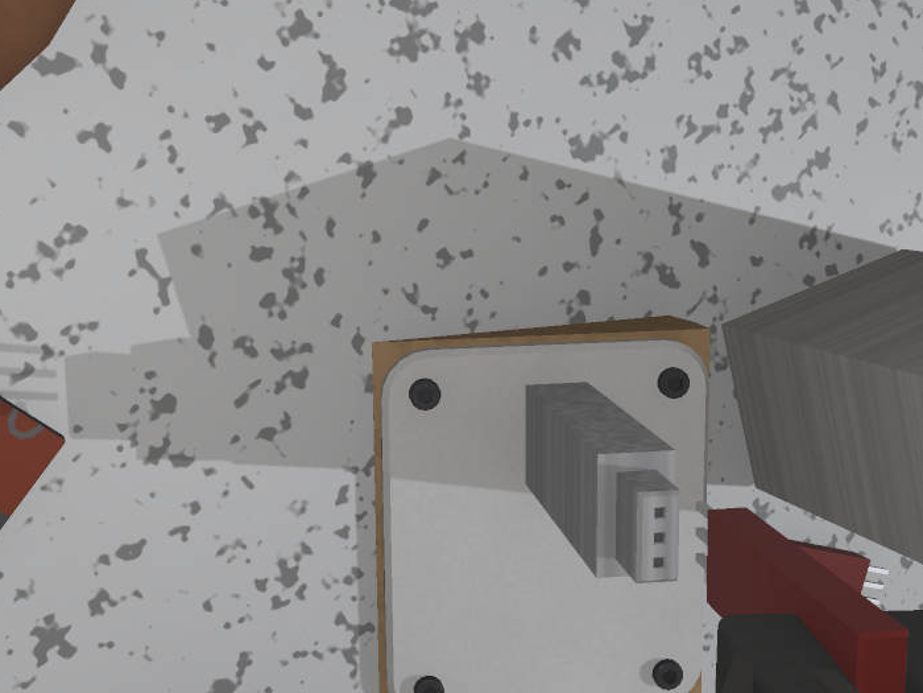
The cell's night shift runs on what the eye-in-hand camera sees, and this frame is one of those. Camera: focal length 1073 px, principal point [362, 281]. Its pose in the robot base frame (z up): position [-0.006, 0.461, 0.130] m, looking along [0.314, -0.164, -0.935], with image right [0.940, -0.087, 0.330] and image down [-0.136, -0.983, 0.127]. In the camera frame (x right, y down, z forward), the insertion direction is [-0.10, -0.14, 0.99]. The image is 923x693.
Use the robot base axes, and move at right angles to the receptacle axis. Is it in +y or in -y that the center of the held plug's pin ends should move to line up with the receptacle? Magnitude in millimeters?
-y, 1.6 mm
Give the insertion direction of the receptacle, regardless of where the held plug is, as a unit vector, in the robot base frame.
[0.24, -0.02, -0.97]
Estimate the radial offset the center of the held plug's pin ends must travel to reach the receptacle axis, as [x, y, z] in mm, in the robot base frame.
[-2.7, -1.6, -0.6]
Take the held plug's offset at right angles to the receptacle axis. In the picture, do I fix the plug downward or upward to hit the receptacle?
Fix it downward in the picture.
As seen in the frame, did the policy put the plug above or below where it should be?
Above
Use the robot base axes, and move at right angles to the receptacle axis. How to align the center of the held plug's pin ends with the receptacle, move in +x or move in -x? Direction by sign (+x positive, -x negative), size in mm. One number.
-2.7
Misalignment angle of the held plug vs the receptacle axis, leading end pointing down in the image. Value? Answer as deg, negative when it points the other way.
1
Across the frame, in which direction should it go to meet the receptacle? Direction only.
left
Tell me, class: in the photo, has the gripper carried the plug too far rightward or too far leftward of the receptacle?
It has carried it too far rightward.
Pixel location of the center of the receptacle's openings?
[659, 538]
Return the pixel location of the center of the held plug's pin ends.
[699, 531]
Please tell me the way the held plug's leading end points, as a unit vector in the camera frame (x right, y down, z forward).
[-0.10, -0.13, 0.99]
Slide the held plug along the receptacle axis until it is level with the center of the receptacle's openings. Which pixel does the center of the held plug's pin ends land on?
[686, 519]
